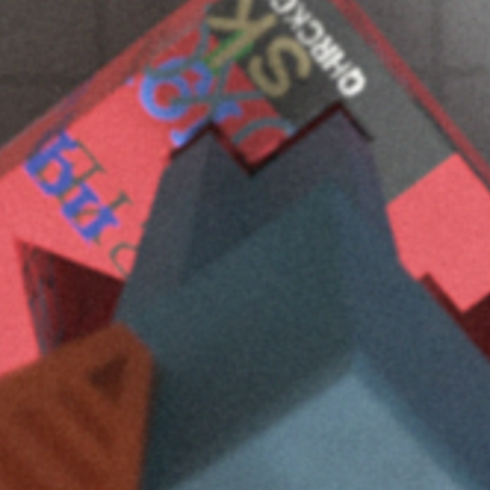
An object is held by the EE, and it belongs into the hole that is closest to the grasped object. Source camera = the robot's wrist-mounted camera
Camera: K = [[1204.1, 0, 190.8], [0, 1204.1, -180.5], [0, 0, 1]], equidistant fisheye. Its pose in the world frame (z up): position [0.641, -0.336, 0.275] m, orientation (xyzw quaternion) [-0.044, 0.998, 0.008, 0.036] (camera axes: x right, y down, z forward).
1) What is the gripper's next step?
It's lined up and straight, so slide it straight in.
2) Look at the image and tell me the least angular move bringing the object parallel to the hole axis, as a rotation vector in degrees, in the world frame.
[0, 0, 0]
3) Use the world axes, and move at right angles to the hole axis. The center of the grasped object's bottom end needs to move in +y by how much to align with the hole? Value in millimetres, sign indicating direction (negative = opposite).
-0.1
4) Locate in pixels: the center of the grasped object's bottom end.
[285, 183]
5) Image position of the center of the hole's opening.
[285, 170]
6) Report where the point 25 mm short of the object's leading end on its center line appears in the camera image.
[286, 230]
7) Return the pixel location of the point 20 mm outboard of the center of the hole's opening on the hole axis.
[286, 204]
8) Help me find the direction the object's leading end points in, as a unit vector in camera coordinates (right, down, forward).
[0.07, -0.01, 1.00]
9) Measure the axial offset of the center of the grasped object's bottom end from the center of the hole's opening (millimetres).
7.8
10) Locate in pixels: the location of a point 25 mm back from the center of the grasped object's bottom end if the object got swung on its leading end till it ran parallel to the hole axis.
[286, 230]
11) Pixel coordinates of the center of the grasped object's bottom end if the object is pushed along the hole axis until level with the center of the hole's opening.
[285, 170]
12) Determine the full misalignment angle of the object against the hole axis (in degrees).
0
